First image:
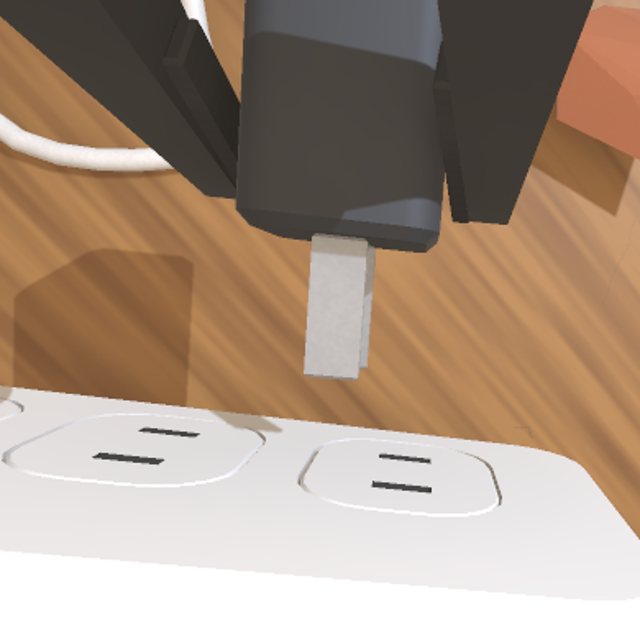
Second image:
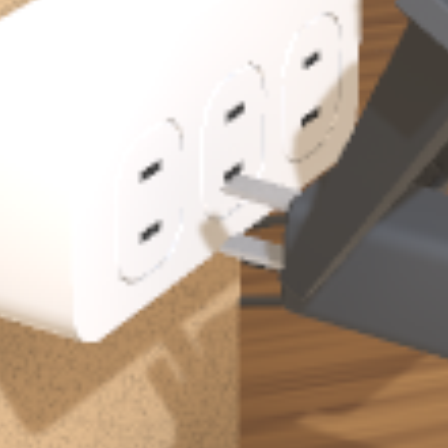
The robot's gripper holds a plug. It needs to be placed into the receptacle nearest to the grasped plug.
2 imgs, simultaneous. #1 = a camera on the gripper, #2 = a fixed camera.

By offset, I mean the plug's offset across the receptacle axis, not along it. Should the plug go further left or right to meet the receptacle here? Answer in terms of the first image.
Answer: right
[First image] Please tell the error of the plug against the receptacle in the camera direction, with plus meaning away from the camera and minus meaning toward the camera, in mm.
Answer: +4.1 mm
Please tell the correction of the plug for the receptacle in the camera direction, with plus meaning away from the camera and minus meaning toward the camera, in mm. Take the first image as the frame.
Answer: -4.1 mm
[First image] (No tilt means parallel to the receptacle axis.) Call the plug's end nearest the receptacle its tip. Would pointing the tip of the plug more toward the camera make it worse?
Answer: Yes
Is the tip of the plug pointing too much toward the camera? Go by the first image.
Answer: Yes
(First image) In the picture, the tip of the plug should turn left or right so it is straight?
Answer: left
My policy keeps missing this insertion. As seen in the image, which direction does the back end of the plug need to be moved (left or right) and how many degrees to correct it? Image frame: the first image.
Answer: Right, 2 degrees
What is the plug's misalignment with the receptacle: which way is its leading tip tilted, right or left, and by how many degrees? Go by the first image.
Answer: Right, 2 degrees
